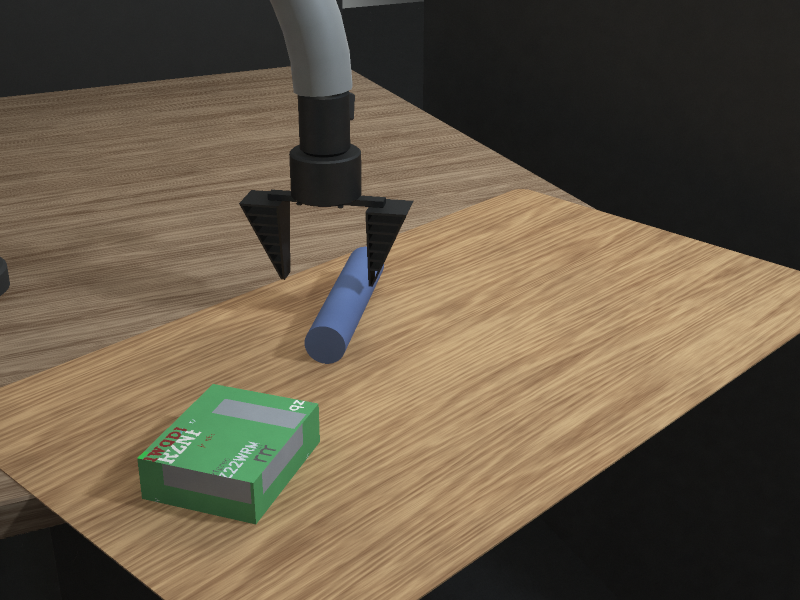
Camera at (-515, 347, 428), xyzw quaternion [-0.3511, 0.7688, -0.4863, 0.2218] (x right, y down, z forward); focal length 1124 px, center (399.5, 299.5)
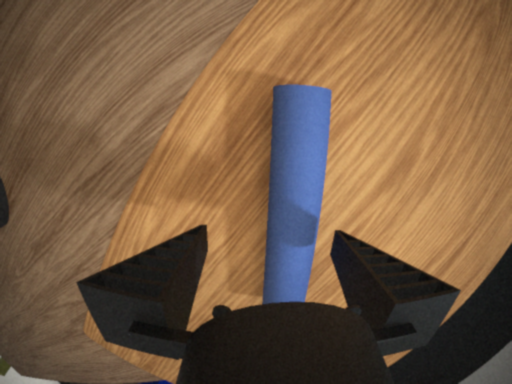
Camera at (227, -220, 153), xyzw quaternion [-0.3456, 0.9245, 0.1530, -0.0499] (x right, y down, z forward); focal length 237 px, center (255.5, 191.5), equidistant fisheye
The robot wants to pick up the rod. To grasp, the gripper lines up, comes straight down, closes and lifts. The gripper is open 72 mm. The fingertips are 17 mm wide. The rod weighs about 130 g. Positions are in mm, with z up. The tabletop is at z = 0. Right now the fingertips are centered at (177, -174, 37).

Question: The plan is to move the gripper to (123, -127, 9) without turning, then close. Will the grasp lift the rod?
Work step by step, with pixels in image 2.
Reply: Open fingertips: (235, 295) and (322, 296)
Their height above the table: 9 mm
Way in: clear.
The fingers overlap it by 24 mm from their tips.
Width at the pads: 32 mm
Once gripped, the pads press on it head-on.
Weight: about 130 g
Center of mass: (293, 222), 73 mm horizontally from the middle of where it's gripped
The pads can hold that.
Answer: Yes

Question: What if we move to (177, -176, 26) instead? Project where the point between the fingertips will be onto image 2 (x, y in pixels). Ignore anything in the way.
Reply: (272, 229)

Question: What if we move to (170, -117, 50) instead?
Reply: (219, 313)

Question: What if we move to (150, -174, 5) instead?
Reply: (297, 240)

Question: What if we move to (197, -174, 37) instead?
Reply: (244, 221)

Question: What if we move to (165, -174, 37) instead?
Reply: (286, 252)

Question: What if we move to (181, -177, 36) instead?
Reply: (271, 233)
